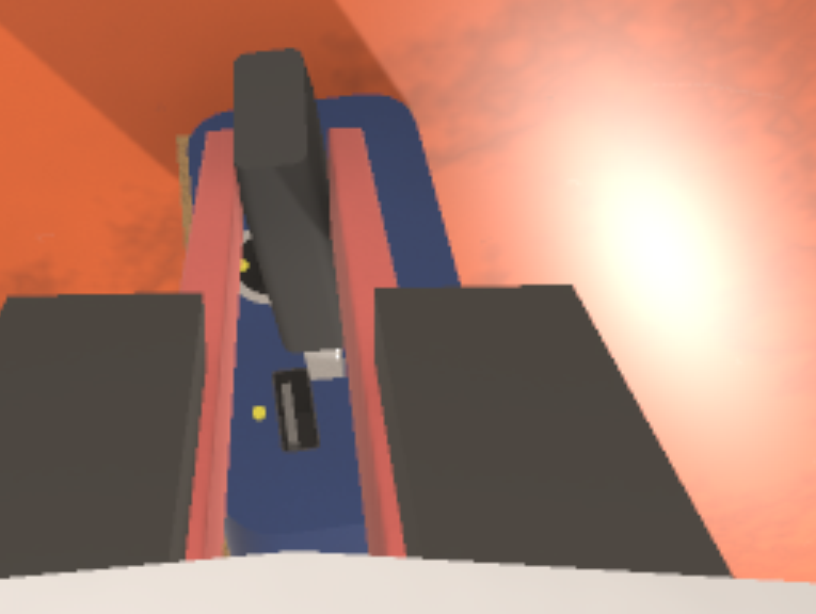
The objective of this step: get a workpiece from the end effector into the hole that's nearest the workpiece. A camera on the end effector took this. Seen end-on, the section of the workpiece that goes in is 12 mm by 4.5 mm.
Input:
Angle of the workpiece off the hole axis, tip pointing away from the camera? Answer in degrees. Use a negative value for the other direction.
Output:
4
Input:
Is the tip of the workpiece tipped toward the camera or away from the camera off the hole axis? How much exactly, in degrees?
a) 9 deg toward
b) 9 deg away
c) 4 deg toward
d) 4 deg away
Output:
d
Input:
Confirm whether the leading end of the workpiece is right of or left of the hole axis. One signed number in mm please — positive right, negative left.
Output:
5
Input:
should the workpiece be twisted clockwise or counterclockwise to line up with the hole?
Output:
counterclockwise
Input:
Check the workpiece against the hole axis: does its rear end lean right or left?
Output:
Left
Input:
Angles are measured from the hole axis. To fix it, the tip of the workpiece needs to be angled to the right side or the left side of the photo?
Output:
It needs to be angled to the left side.
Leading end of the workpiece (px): (325, 338)
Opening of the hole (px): (295, 408)
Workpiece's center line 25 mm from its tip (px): (300, 235)
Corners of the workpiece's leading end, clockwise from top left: (307, 300), (339, 297), (344, 378), (310, 381)
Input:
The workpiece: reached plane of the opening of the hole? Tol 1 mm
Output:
No
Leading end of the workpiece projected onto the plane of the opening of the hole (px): (329, 406)
